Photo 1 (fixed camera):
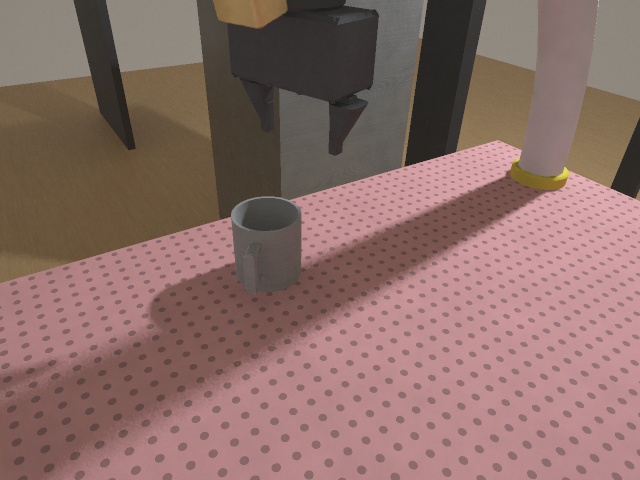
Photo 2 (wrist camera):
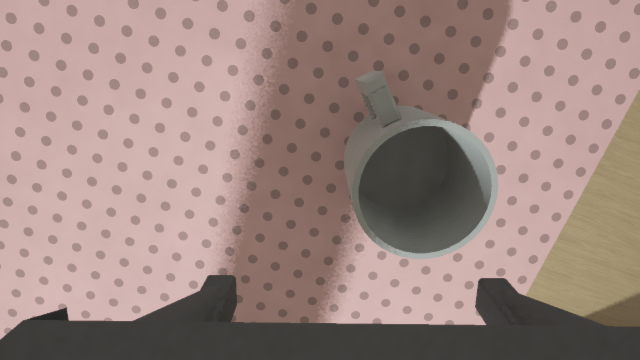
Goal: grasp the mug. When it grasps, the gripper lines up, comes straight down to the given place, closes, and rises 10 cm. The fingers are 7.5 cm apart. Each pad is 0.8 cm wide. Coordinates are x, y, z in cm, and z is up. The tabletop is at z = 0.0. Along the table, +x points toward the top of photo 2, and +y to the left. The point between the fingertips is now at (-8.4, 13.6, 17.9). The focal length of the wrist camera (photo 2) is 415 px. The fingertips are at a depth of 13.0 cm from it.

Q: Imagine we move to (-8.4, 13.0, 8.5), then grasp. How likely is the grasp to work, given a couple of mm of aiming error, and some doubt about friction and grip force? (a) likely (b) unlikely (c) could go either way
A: b

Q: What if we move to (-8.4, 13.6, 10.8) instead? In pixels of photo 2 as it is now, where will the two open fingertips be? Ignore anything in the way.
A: (265, 214) and (422, 216)
